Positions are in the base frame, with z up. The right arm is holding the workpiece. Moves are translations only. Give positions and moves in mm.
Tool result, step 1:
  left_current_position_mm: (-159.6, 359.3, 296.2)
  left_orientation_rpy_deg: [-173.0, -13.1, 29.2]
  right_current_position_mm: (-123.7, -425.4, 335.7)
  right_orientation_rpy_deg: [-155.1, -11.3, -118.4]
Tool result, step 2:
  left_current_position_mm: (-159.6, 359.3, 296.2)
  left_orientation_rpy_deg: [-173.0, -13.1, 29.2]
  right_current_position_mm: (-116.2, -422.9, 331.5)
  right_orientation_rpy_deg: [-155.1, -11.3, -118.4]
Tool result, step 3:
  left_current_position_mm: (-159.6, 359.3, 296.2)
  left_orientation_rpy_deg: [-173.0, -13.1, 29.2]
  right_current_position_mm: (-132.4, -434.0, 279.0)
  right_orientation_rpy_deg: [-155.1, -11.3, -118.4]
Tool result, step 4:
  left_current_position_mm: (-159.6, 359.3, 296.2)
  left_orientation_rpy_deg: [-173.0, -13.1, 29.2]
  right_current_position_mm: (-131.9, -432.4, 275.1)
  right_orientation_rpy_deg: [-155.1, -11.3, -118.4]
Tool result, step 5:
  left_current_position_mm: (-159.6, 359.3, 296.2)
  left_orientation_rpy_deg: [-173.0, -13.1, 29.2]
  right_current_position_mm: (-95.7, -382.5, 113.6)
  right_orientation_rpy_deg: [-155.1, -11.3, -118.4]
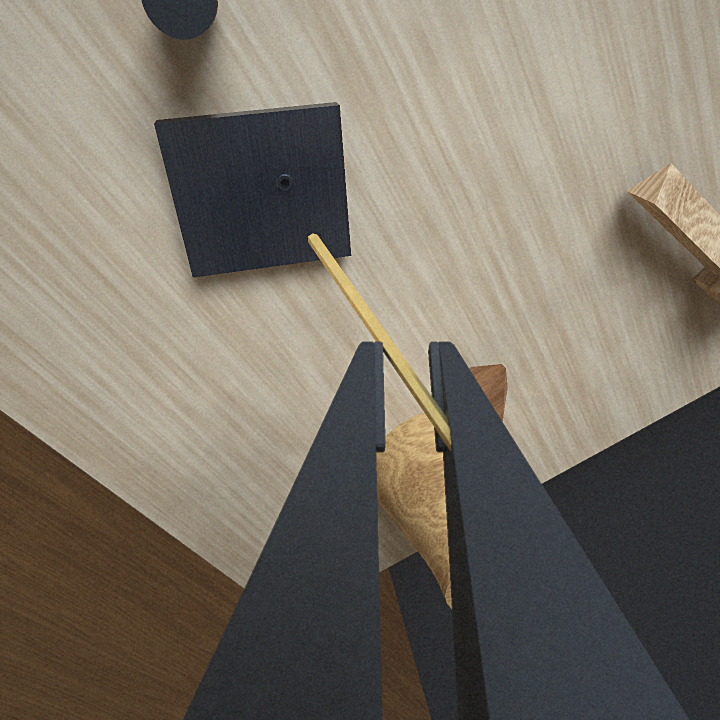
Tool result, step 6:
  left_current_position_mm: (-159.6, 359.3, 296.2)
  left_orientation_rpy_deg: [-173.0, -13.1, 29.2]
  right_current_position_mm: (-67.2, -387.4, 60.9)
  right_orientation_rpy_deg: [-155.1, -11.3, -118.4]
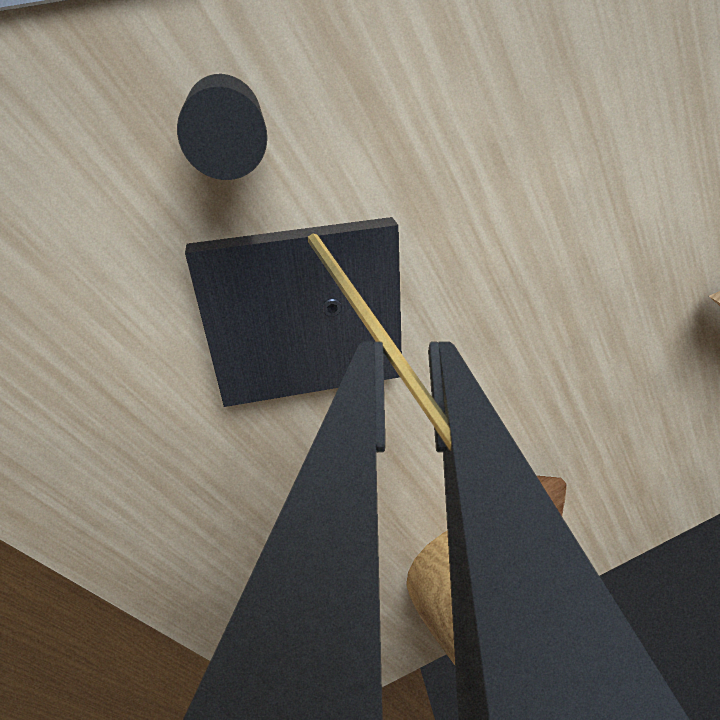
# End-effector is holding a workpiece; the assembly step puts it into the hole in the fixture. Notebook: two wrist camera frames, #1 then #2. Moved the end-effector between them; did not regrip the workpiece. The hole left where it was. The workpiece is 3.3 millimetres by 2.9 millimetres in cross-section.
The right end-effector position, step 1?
(-123.7, -425.4, 335.7)
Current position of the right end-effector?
(-67.2, -387.4, 60.9)
